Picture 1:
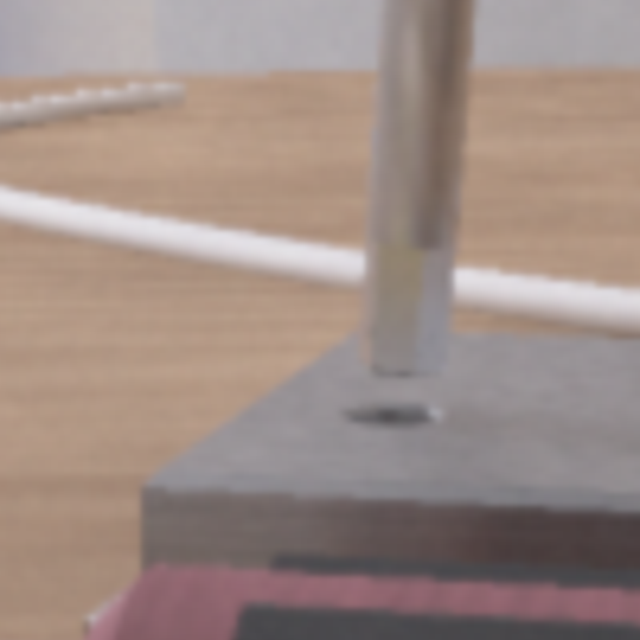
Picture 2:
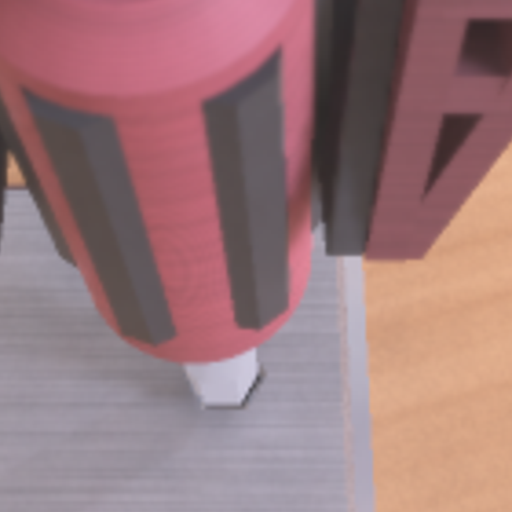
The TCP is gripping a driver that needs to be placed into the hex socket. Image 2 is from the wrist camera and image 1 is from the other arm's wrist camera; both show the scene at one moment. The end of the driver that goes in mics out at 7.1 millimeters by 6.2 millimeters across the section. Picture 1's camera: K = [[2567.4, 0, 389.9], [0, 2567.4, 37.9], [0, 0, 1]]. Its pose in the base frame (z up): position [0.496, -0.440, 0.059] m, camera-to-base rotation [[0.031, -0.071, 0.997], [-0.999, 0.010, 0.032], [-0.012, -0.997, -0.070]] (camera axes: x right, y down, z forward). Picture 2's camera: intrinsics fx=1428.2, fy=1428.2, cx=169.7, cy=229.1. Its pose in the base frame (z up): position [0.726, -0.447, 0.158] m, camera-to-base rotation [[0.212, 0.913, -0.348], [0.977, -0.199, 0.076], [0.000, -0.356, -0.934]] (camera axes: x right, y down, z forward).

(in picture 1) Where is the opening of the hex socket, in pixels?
(394, 414)
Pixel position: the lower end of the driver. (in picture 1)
(401, 368)
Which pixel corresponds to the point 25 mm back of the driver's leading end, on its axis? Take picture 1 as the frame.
(425, 44)
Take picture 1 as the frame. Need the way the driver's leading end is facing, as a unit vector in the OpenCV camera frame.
[-0.07, 0.99, 0.10]
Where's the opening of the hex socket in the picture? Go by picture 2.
(225, 374)
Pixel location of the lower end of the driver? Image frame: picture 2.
(222, 375)
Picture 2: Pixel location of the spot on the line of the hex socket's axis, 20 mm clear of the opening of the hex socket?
(233, 316)
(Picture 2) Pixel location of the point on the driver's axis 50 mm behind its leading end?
(181, 178)
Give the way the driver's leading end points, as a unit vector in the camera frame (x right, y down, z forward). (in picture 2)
[0.09, 0.36, 0.93]
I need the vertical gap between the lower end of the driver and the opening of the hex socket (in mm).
3.4 mm
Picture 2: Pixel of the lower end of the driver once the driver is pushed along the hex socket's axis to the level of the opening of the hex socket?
(221, 383)
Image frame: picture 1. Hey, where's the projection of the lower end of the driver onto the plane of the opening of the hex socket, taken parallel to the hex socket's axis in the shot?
(402, 411)
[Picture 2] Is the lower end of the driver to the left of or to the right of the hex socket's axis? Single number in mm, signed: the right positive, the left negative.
-0.3
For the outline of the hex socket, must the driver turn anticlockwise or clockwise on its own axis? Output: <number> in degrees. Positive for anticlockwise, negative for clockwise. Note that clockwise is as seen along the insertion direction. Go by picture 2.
0
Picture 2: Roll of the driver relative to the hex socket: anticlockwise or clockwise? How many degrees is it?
0 deg
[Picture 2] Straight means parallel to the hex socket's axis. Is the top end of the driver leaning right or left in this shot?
Left.
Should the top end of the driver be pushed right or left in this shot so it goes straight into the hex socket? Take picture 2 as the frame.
Right.
